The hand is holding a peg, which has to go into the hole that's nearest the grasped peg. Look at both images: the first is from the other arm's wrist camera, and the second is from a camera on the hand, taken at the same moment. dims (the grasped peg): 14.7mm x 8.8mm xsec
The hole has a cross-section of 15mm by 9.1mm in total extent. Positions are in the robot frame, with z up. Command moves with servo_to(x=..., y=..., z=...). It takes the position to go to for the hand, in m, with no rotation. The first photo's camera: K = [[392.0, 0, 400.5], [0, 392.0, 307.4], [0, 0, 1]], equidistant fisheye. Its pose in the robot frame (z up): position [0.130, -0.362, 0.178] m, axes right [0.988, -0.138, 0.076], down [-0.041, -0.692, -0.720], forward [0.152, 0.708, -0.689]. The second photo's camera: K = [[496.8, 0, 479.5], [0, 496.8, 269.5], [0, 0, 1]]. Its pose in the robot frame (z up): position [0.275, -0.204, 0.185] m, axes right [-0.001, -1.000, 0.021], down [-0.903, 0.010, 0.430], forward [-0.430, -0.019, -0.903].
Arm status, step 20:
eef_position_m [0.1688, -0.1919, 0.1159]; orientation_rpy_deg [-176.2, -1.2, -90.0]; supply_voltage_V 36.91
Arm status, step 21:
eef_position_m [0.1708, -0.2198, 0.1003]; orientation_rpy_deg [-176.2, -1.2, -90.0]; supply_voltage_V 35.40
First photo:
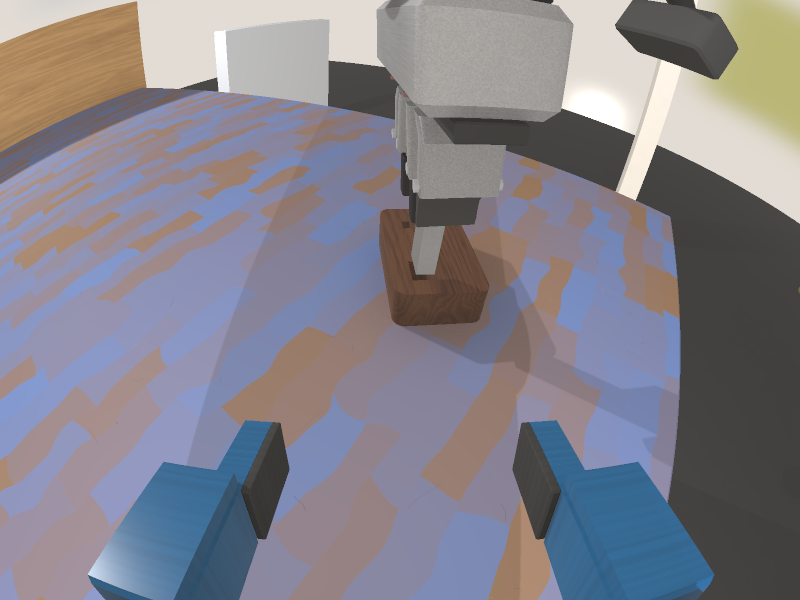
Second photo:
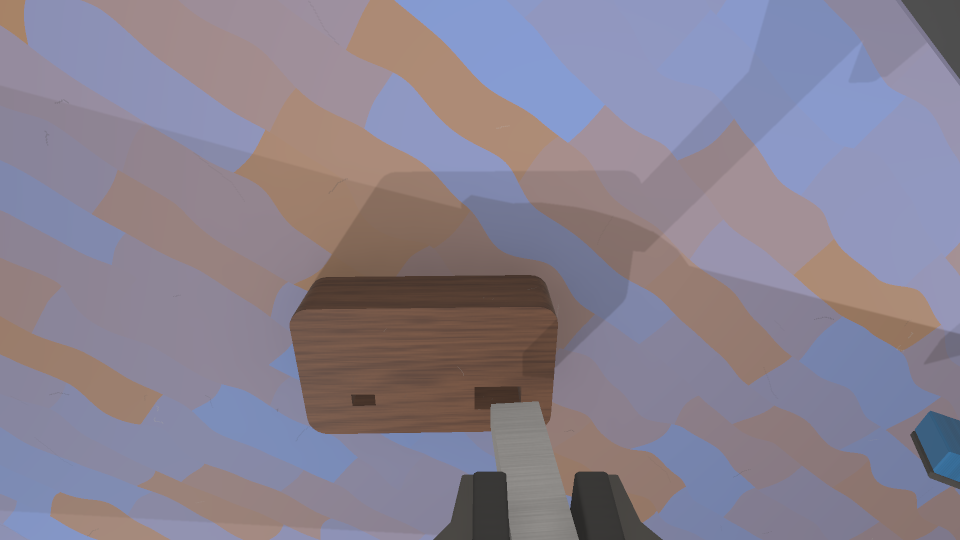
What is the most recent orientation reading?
[-176.2, -1.2, -90.0]
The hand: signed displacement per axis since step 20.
[0.0020, -0.0279, -0.0156]
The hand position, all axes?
[0.1708, -0.2198, 0.1003]
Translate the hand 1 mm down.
servo_to(x=0.1708, y=-0.2198, z=0.0993)
